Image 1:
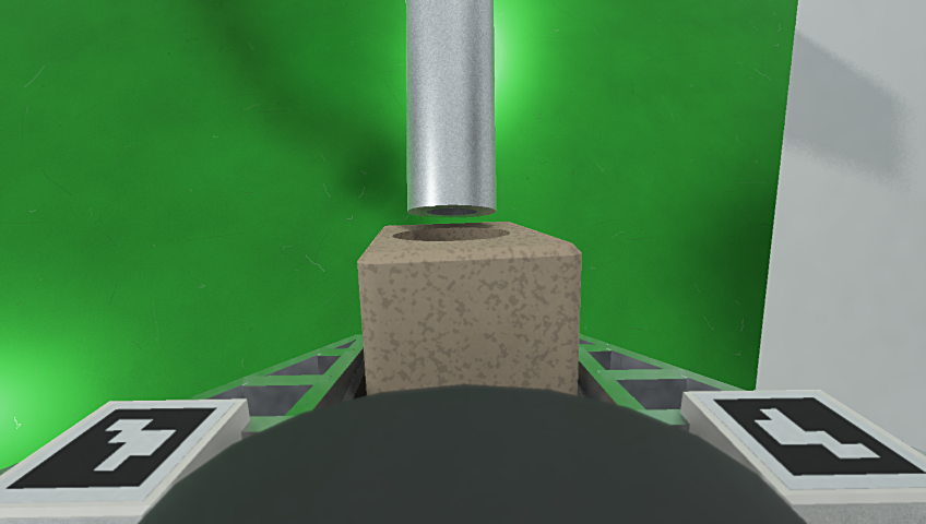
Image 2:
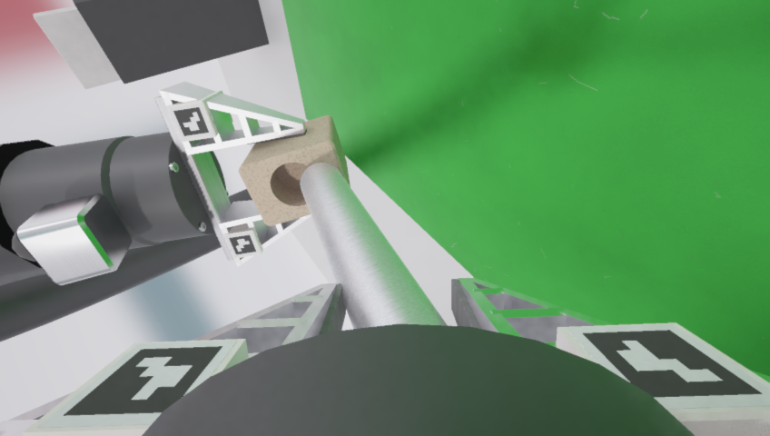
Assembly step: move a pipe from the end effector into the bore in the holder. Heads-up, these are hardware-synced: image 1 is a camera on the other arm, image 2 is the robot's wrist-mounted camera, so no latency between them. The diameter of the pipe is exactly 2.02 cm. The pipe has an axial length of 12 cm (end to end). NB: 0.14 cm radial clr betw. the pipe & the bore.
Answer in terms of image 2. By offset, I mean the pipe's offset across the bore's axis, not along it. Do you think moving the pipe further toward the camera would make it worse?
Yes

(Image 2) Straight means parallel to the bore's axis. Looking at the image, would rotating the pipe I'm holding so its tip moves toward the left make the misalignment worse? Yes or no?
Yes

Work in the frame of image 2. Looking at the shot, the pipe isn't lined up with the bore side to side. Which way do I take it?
Left

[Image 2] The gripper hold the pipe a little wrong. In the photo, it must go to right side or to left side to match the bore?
Left side

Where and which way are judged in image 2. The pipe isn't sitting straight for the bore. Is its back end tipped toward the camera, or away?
Toward
